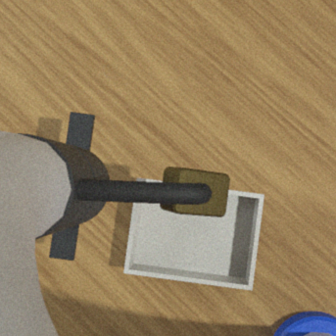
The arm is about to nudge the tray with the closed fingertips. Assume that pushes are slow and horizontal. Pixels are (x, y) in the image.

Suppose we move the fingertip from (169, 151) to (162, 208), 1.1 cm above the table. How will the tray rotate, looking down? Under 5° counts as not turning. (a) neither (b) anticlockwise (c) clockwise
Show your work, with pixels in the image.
In the image, it goes mostly down.
The center of mass is at (194, 231).
The push's line passes left of the center of mass.
Pushing down, left of the center of mass, turns it counterclockwise.
Answer: b
